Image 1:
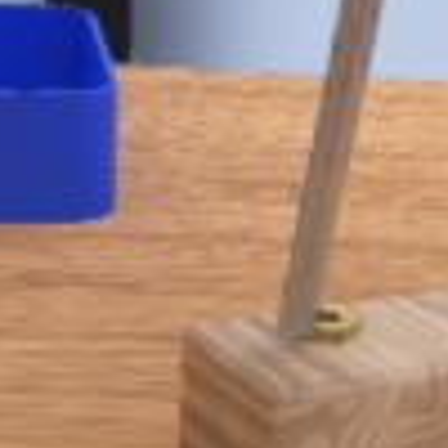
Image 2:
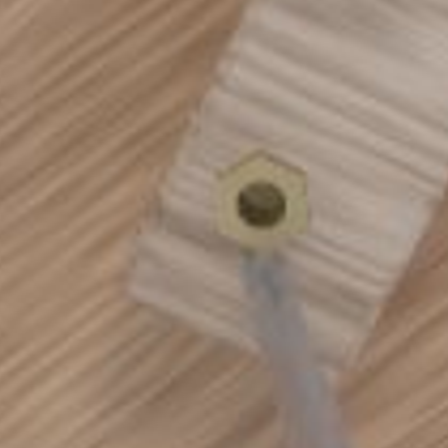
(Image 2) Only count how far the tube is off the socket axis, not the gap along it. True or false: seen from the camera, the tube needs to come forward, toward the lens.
True

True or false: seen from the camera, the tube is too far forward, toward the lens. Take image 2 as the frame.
False

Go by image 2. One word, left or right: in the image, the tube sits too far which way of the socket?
right

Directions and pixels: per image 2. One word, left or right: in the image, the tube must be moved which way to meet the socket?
left

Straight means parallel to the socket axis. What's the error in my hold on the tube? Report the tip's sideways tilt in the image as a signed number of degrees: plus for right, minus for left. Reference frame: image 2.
-9°
